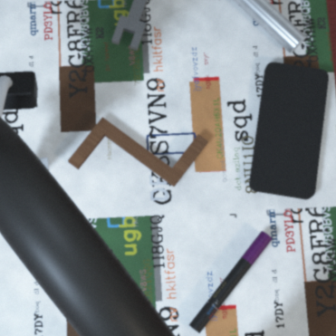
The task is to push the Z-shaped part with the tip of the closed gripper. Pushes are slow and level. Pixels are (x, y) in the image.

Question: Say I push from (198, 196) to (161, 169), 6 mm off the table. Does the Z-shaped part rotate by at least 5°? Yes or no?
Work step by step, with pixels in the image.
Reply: In the image, it goes mostly left.
The center of mass is at (138, 151).
The push's line passes through the center of mass.
Pushing left, through the center of mass, slides it with almost no turn.
Answer: No
